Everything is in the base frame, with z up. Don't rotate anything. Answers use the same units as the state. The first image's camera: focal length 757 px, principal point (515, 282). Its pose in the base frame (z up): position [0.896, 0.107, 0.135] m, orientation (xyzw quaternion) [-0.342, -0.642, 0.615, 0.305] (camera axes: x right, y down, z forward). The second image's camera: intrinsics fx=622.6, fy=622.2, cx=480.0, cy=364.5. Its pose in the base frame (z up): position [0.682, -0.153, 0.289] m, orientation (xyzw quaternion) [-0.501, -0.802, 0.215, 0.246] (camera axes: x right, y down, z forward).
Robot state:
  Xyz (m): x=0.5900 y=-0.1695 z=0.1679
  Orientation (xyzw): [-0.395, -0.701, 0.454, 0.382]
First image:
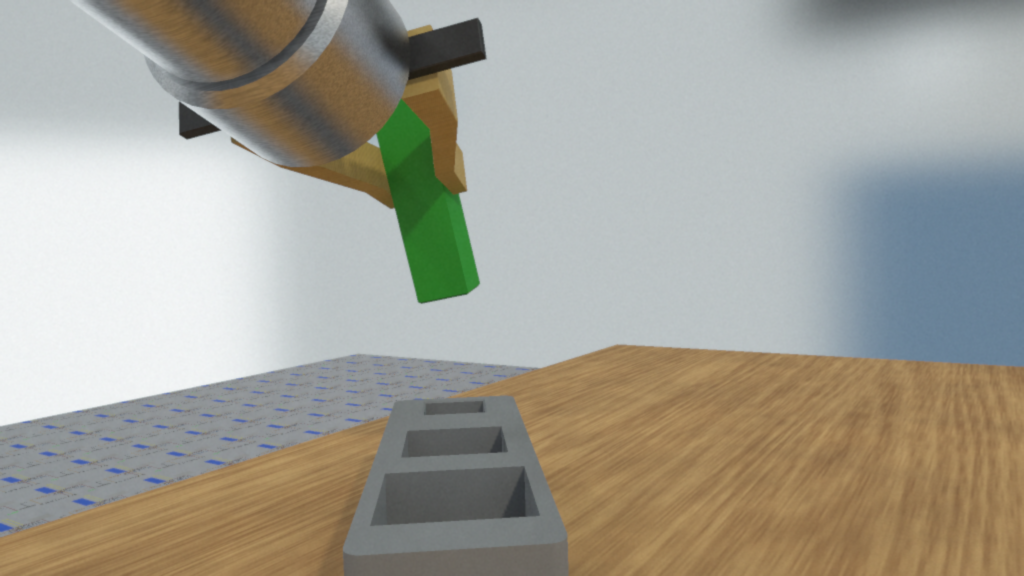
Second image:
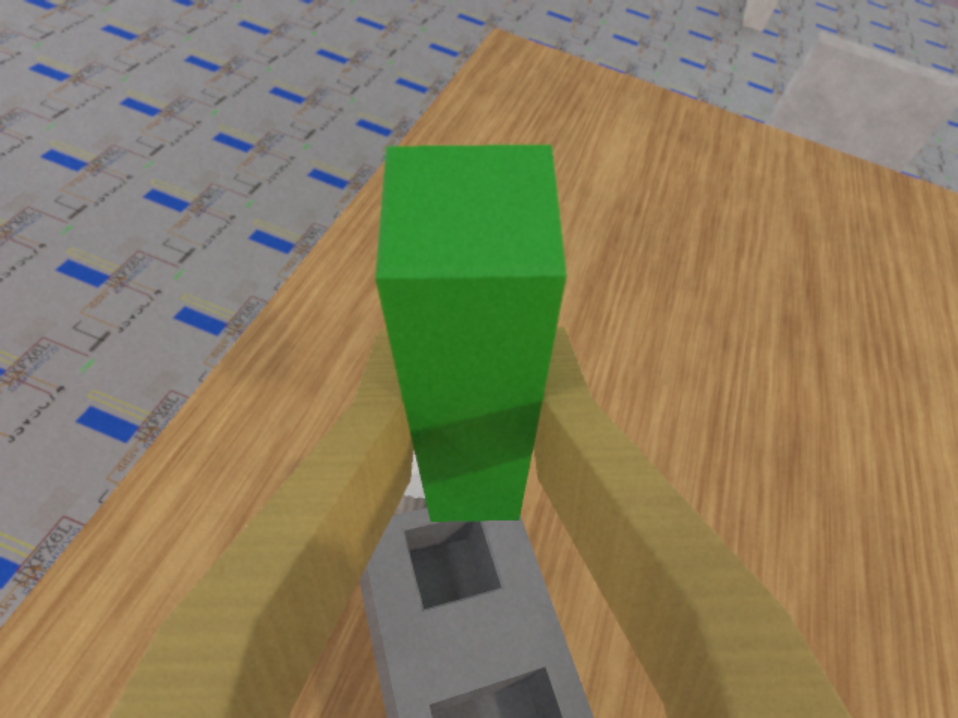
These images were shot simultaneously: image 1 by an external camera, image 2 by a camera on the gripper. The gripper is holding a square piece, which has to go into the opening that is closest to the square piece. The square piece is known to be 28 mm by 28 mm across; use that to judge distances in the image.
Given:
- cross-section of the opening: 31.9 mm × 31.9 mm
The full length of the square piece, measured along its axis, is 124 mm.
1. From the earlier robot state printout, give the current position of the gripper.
x=0.5900 y=-0.1695 z=0.1679

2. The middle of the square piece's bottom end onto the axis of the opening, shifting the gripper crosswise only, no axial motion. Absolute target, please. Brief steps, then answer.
Now at x=0.5900 y=-0.1695 z=0.1679
Move by x=0.0037 y=0.0032 z=0.0000
x: 0.5900 + 0.0037 = 0.5937
y: -0.1695 + 0.0032 = -0.1663
z: 0.1679 + 0.0000 = 0.1679
=> x=0.5937 y=-0.1663 z=0.1679

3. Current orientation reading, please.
[-0.395, -0.701, 0.454, 0.382]

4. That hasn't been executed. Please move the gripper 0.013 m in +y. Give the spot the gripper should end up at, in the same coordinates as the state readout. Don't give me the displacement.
x=0.5900 y=-0.1565 z=0.1679
